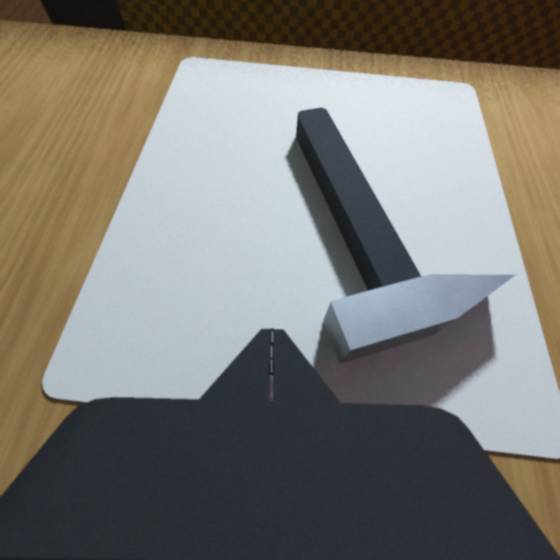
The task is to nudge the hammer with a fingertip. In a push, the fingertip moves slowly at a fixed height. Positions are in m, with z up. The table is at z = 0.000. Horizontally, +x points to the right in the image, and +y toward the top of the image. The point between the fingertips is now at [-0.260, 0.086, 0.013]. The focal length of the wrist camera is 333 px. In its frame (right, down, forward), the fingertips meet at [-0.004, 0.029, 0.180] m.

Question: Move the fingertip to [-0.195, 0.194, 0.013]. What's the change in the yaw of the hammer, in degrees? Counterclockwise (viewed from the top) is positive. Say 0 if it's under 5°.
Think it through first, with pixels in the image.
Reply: The push goes from [272, 333] to [366, 186].
In the image, it goes mostly up.
The center of mass is at [399, 300].
The push's line passes left of the center of mass.
Pushing up, left of the center of mass, turns it clockwise.
Answer: -37

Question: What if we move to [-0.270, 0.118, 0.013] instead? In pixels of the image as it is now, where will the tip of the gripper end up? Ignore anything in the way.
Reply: [254, 280]
